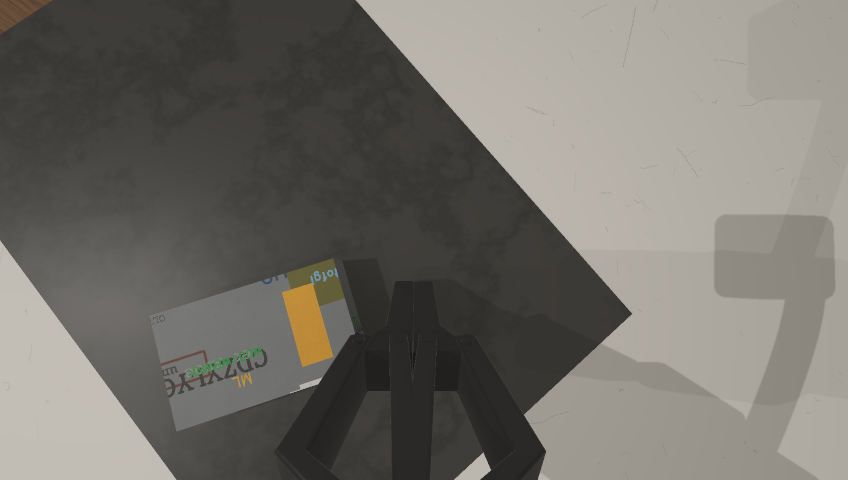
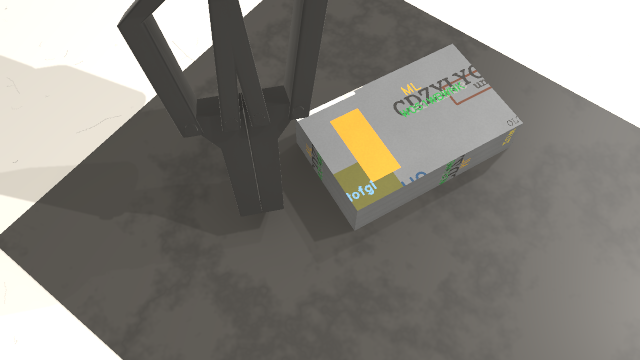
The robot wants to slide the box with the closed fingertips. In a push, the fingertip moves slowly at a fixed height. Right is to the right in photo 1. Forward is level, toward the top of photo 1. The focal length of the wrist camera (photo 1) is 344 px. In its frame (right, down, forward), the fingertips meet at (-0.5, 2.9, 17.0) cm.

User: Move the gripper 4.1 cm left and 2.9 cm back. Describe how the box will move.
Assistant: It slides, and turns clockwise by about 30° (seen from above).

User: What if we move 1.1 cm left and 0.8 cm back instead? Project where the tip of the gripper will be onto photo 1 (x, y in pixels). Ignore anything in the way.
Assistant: (390, 316)

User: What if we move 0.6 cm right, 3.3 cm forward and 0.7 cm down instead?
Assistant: (425, 234)

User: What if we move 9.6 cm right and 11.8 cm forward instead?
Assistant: (592, 78)
